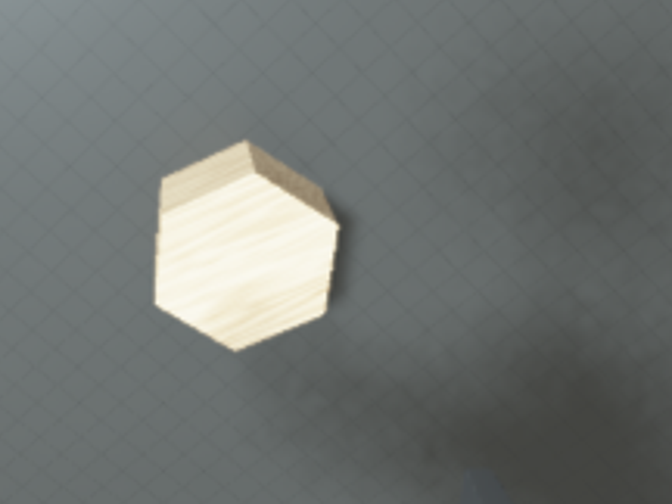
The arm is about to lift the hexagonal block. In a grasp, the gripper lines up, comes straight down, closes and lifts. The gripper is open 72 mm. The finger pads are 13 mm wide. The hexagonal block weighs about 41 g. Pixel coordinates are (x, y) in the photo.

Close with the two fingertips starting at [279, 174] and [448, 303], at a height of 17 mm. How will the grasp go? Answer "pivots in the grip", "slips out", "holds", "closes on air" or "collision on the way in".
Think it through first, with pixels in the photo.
Way in: a finger hits the hexagonal block at [260, 196].
Answer: collision on the way in
